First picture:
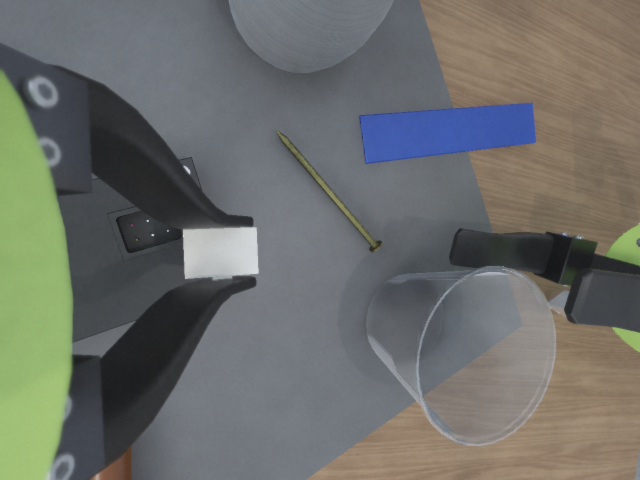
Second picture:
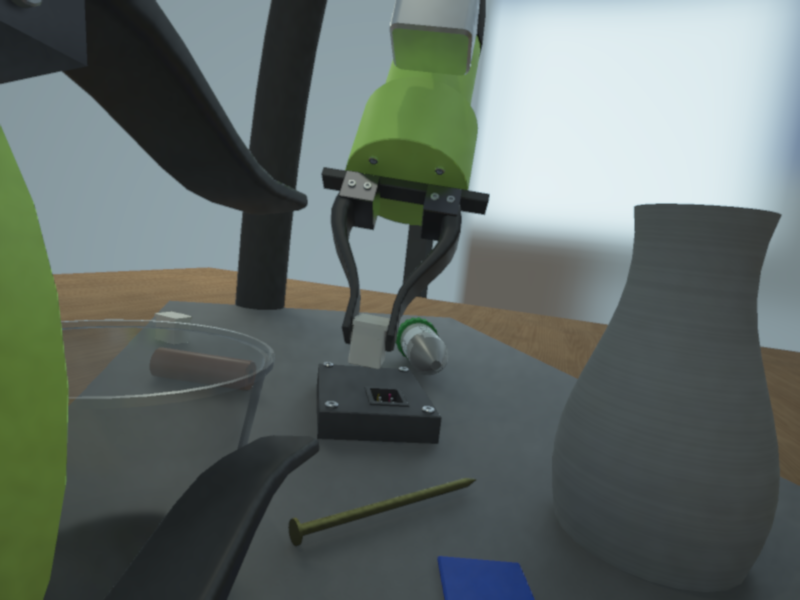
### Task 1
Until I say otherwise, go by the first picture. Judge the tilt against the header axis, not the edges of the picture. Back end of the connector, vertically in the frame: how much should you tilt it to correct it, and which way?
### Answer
3.5°, down
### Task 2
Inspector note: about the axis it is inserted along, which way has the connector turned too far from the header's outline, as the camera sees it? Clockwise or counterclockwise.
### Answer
clockwise
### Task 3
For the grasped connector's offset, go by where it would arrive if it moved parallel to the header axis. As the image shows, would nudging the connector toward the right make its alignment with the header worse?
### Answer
Yes
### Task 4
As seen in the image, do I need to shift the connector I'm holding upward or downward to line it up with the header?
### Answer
upward
